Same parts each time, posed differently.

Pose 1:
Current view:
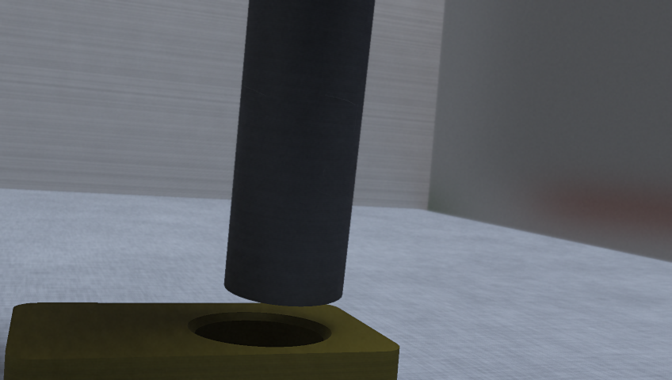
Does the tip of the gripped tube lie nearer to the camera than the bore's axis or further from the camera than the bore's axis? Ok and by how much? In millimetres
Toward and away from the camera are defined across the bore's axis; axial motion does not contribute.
Further, 3 mm
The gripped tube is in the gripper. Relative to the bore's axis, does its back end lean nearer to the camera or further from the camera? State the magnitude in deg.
Nearer, 5°

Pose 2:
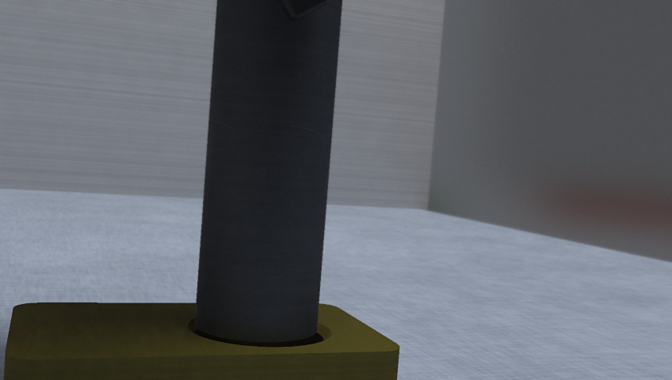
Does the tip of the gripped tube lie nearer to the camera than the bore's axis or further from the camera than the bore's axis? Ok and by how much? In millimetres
Nearer, 2 mm
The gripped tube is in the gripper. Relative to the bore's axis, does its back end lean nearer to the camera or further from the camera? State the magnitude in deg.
0°

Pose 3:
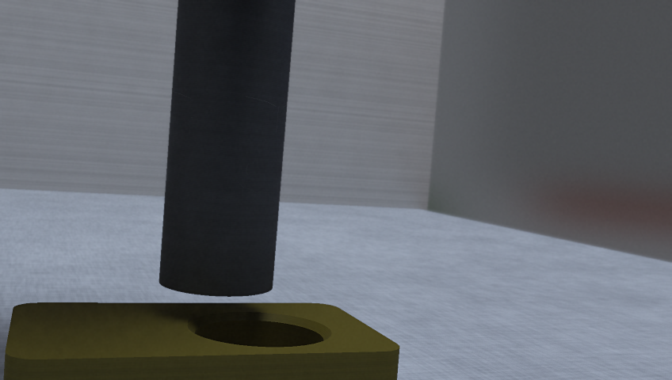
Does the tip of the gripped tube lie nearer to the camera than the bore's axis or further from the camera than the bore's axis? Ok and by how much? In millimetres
Further, 16 mm
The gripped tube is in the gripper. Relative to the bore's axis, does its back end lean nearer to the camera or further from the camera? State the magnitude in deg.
Nearer, 1°

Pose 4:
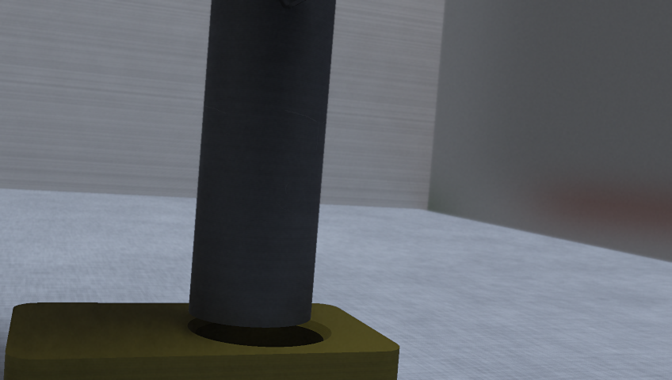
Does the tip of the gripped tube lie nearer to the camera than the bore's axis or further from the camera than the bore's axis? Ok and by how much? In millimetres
Nearer, 2 mm
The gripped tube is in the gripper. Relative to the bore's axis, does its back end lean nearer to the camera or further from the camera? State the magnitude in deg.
Further, 1°

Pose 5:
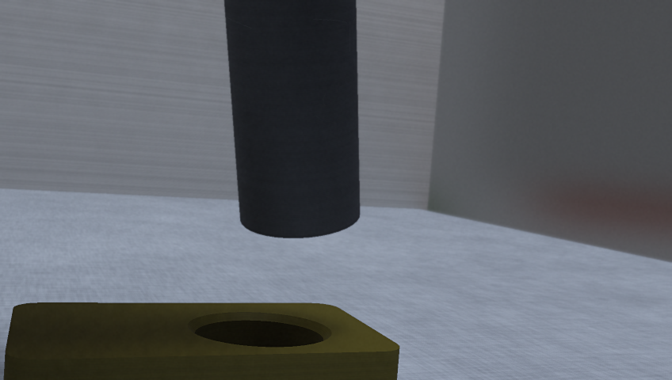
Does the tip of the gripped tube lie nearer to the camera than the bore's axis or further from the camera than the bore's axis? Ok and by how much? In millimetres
Further, 2 mm
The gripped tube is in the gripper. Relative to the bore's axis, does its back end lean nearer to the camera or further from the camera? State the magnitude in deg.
Nearer, 16°

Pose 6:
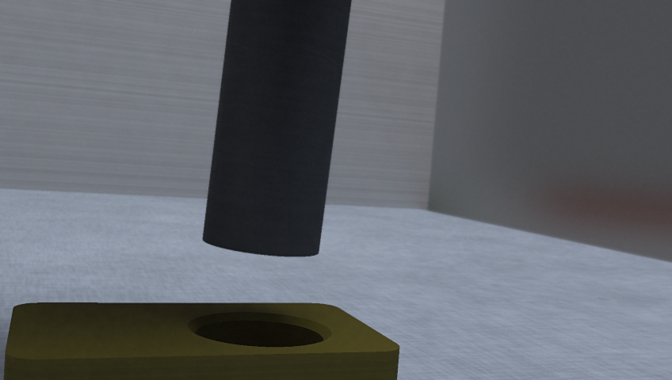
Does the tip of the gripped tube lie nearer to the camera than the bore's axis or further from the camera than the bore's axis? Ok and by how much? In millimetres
Further, 7 mm
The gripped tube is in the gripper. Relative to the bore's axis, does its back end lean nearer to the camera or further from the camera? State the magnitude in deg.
Nearer, 1°

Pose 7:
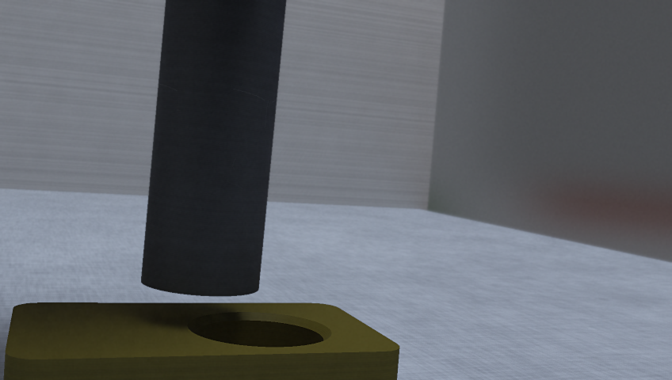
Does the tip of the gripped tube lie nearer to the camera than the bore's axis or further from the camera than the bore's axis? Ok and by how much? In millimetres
Further, 9 mm
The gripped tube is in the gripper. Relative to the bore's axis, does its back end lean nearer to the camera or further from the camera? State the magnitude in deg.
0°
